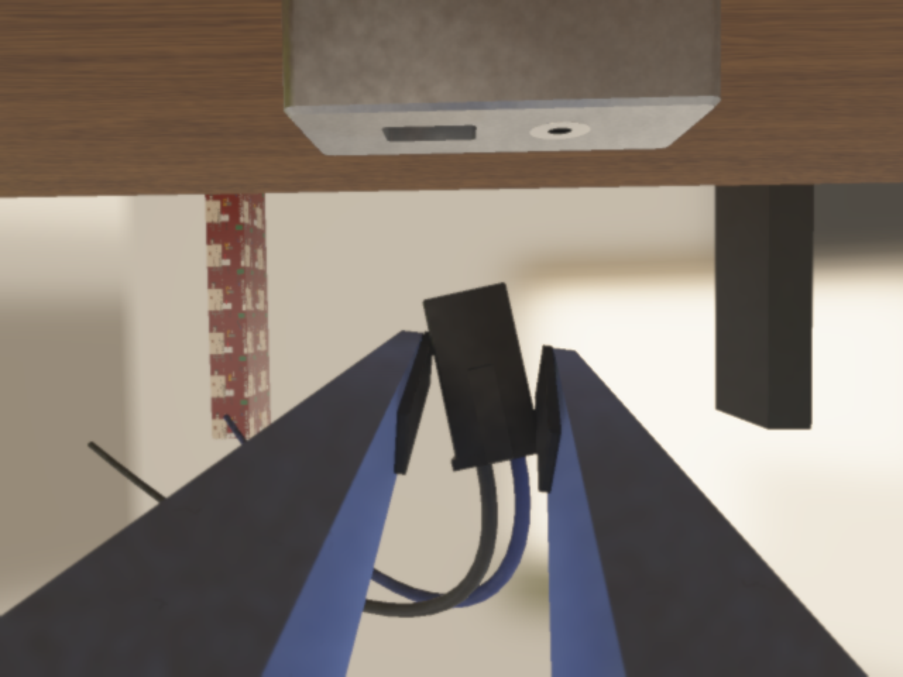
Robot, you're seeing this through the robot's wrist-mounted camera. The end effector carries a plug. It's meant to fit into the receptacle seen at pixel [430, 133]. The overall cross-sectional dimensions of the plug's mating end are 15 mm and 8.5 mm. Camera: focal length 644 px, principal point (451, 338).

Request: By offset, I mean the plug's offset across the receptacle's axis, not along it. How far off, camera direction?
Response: 6.2 mm too far from the camera.
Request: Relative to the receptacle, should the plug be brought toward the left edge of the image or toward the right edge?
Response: It should be brought toward the left edge.
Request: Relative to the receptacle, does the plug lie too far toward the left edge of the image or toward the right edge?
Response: It lies too far toward the right edge.
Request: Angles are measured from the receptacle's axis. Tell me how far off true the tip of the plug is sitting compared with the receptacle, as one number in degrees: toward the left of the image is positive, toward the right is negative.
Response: 11°
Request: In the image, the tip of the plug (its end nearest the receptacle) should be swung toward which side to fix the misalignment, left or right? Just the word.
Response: right
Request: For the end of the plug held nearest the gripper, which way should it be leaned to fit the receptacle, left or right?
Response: left
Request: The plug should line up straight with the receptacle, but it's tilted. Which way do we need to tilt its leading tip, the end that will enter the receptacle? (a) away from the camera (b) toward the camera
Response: b
